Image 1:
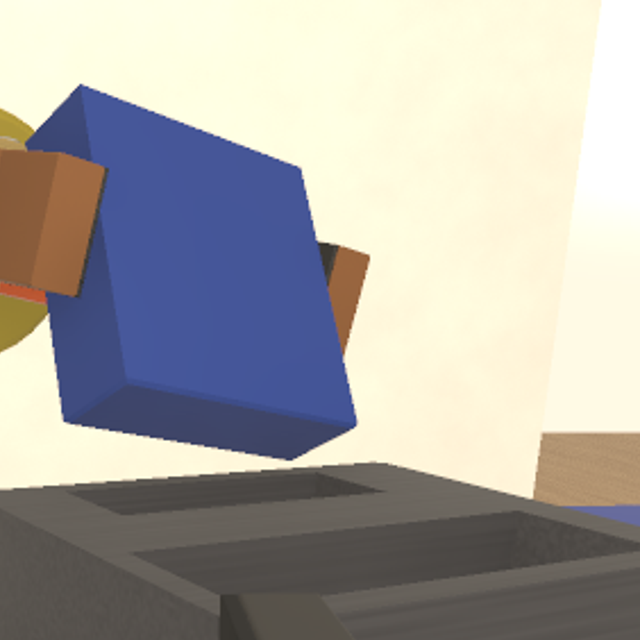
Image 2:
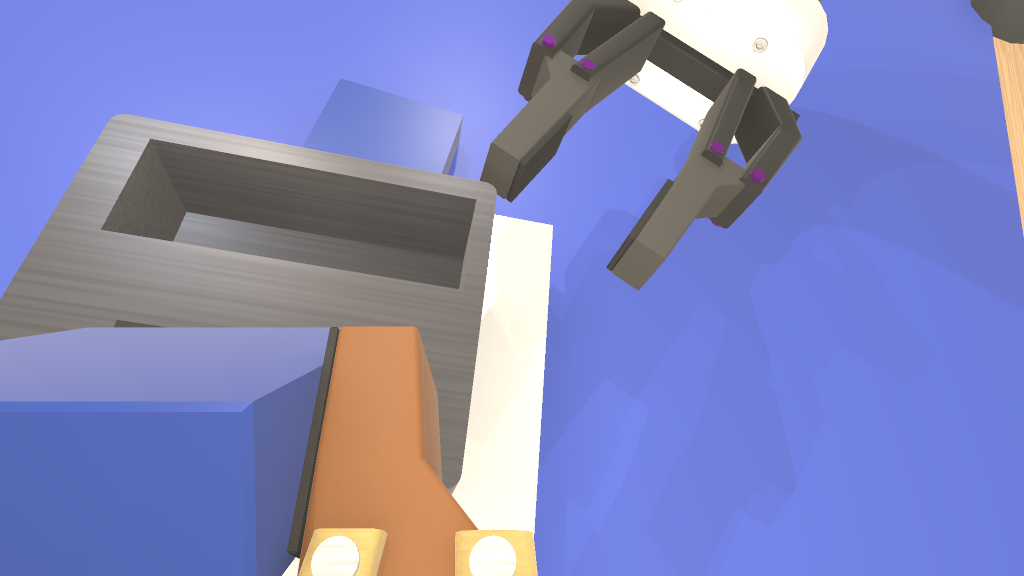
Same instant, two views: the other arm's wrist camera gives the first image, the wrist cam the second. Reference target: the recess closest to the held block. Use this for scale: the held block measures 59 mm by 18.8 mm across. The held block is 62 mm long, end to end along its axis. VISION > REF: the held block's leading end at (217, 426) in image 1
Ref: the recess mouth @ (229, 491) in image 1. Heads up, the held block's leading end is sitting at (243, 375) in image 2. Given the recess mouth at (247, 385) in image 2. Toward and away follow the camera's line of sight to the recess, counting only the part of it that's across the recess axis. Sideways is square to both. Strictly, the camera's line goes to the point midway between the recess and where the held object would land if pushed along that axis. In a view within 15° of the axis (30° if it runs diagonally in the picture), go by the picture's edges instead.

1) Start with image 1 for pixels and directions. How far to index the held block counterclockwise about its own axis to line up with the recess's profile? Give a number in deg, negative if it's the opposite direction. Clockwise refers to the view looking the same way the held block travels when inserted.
-8
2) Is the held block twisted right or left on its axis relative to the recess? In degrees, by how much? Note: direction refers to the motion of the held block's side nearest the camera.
right, 8°
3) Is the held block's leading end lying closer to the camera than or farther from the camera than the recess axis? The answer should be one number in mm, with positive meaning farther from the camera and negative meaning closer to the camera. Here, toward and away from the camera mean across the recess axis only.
0
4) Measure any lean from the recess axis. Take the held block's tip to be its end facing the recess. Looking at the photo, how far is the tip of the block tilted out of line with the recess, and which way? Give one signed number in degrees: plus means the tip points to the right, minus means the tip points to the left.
13°
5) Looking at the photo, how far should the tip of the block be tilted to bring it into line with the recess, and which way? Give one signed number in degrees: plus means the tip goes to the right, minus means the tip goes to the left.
-13°
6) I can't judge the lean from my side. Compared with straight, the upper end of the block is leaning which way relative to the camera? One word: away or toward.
away
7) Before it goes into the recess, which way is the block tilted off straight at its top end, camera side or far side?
Far side
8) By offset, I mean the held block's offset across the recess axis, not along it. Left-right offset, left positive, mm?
3 mm
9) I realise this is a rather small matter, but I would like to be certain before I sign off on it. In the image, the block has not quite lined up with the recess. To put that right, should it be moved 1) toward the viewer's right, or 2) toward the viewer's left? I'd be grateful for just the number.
1
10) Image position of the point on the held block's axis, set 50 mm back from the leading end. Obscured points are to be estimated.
(177, 201)
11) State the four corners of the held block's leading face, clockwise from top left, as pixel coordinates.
(69, 423), (127, 383), (353, 428), (290, 461)
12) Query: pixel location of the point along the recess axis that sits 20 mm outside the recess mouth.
(237, 387)
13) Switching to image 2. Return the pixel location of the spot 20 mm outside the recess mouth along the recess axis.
(225, 348)
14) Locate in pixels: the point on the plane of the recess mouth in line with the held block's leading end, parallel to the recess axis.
(256, 395)
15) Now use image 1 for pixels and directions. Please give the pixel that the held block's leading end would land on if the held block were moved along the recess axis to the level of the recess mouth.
(213, 490)
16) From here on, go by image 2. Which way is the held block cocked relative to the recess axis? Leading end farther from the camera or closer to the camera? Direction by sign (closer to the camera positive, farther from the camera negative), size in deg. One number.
-21
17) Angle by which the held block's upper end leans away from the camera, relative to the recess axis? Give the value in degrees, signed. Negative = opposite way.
-21
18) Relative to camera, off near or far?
Near
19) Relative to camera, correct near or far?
Far
